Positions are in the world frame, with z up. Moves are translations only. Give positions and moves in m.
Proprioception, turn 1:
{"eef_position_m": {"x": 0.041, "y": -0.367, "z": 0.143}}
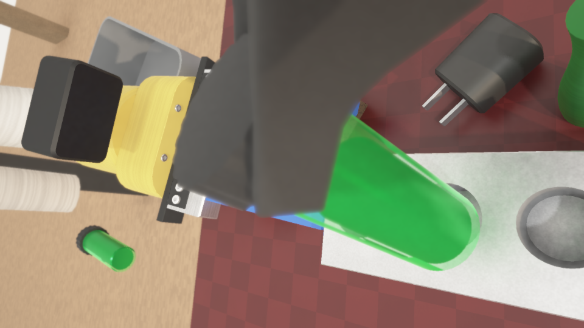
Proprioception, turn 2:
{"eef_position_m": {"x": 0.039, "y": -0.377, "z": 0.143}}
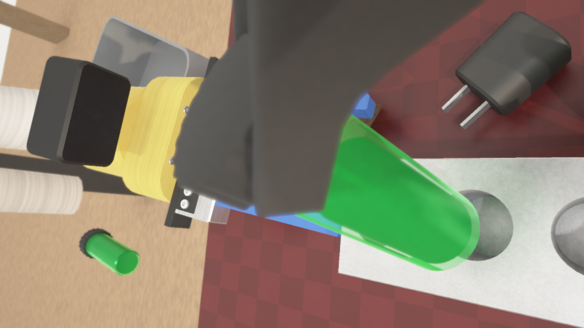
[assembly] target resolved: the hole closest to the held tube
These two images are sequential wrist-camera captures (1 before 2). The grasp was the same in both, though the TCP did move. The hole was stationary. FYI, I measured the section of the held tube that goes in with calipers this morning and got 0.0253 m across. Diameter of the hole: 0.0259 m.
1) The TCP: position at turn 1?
{"x": 0.041, "y": -0.367, "z": 0.143}
